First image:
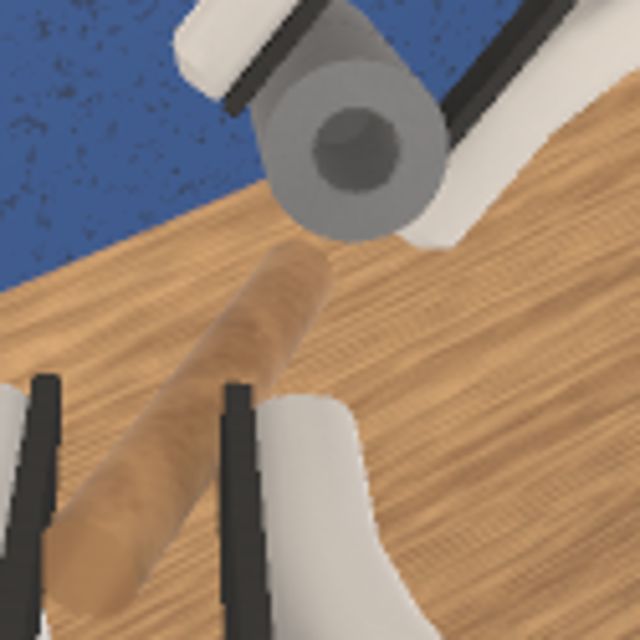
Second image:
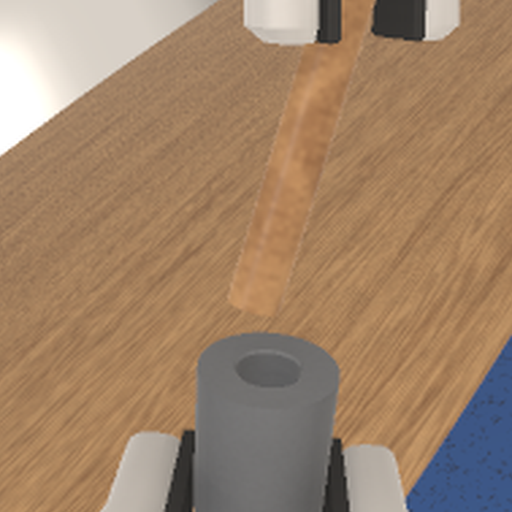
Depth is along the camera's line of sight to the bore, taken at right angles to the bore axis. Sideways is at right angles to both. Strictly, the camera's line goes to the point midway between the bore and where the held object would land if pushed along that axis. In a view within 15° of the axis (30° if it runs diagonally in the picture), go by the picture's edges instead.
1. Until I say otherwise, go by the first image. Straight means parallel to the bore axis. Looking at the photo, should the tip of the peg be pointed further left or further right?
It should be pointed further left.
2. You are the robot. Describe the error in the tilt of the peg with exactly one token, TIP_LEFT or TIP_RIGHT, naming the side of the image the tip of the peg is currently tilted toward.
TIP_RIGHT
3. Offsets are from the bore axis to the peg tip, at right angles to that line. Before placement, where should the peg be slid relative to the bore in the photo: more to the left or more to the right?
It should be slid more to the right.
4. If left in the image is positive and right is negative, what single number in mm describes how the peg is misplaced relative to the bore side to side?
+9 mm
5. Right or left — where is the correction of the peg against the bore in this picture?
Right
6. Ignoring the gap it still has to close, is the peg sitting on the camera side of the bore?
No
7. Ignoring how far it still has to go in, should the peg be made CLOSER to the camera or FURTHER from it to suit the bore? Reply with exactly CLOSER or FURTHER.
CLOSER
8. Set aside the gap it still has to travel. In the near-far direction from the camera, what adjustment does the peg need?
Move it nearer the camera.
